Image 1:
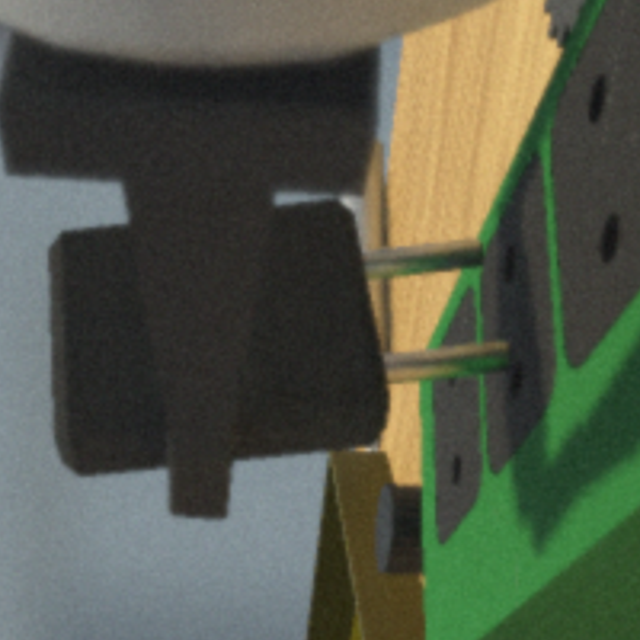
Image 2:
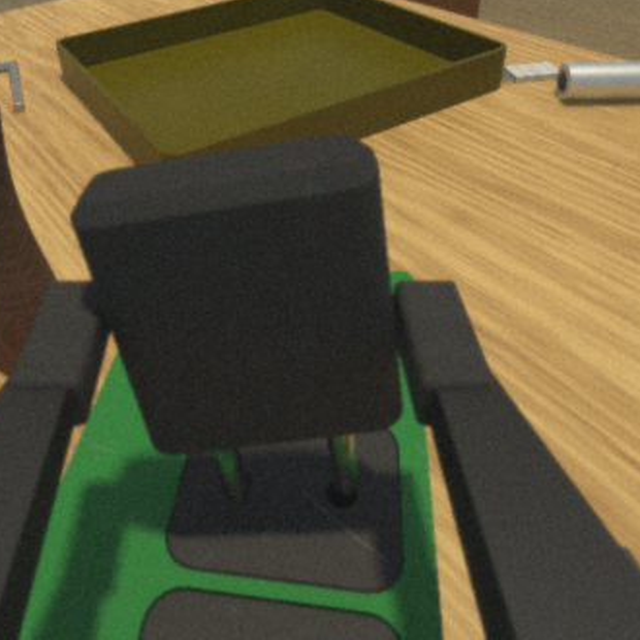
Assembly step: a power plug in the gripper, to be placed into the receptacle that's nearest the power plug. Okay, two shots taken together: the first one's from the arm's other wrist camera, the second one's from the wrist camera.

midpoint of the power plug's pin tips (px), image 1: (494, 303)
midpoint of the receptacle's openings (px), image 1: (513, 320)
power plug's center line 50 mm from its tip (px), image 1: (149, 341)
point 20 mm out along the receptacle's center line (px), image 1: (374, 316)
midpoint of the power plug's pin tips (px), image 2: (293, 490)
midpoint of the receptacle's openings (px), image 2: (287, 487)
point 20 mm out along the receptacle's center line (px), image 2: (284, 415)
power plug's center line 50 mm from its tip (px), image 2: (239, 255)
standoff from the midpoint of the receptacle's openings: 3.4 mm
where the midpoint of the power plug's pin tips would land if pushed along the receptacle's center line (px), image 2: (293, 502)
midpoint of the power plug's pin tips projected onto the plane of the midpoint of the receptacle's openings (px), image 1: (518, 303)
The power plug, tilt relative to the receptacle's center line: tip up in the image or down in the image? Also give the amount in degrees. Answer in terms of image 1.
up, 8°
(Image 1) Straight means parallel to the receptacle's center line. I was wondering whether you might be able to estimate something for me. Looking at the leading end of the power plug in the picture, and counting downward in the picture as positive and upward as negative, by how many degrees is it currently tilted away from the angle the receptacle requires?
-8°
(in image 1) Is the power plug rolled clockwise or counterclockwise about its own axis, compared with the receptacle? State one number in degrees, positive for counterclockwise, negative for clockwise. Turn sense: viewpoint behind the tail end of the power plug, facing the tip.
9
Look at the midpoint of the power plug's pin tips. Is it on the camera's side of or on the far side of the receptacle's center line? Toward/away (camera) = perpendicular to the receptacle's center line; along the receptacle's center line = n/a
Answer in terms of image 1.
camera's side
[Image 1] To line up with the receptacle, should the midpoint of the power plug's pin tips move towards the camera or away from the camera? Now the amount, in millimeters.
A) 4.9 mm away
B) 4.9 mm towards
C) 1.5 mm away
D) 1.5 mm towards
C
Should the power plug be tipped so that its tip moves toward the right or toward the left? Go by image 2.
Its tip should move toward the left.
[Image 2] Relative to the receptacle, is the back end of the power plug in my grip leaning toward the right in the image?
No
